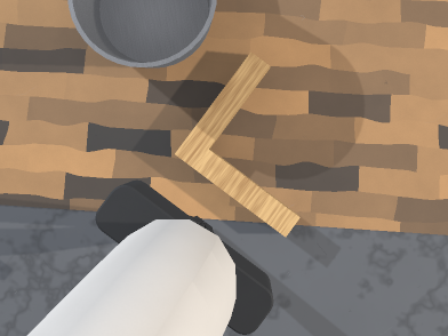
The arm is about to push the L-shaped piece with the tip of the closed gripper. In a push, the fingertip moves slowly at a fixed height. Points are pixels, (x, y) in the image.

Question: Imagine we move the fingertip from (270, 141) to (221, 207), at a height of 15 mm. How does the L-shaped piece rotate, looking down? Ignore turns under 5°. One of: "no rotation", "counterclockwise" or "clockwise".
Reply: clockwise
